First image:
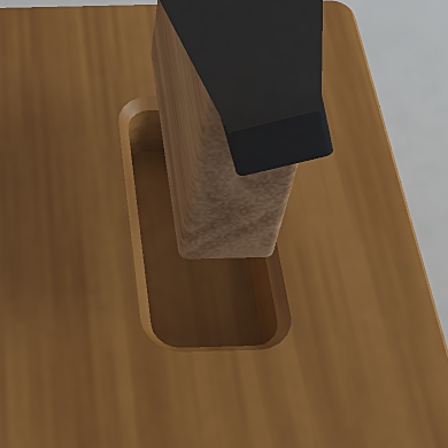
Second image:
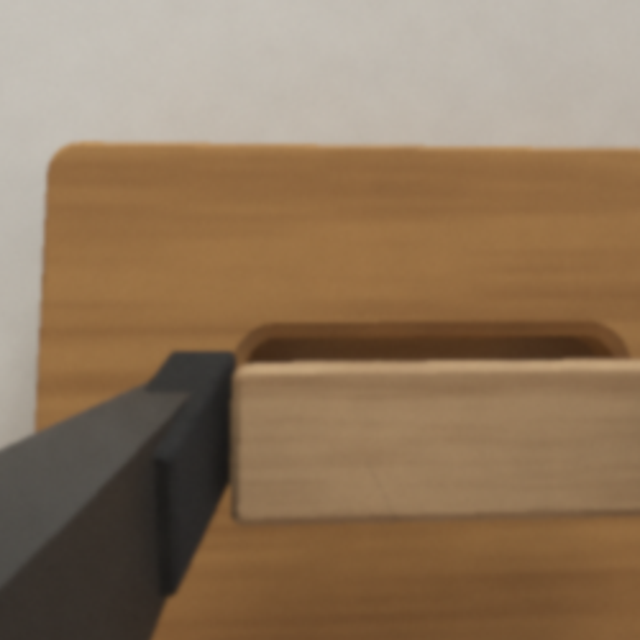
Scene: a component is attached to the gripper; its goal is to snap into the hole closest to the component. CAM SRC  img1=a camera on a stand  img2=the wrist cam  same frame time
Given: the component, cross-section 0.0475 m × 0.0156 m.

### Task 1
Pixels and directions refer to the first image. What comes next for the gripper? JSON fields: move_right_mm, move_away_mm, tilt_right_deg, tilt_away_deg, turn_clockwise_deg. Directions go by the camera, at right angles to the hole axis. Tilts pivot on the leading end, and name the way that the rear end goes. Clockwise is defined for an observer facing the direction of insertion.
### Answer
{"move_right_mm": 0.8, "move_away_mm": -1.6, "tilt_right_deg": 0, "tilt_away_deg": 0, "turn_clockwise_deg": 0}
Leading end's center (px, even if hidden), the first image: (207, 148)
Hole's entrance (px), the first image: (199, 213)
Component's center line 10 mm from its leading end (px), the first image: (215, 111)
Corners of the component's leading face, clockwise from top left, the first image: (154, 54), (229, 52), (267, 255), (183, 257)
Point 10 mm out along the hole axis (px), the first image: (206, 180)
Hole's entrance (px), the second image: (434, 414)
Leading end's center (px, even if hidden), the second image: (433, 422)
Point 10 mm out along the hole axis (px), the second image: (441, 417)
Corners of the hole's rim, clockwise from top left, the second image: (244, 336), (617, 334), (621, 490), (240, 498)
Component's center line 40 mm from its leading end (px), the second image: (468, 440)
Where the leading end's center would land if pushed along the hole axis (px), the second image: (422, 416)
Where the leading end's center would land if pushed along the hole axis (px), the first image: (196, 205)

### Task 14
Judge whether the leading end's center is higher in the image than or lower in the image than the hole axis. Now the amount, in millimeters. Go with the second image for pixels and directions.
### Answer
Lower, 0.4 mm
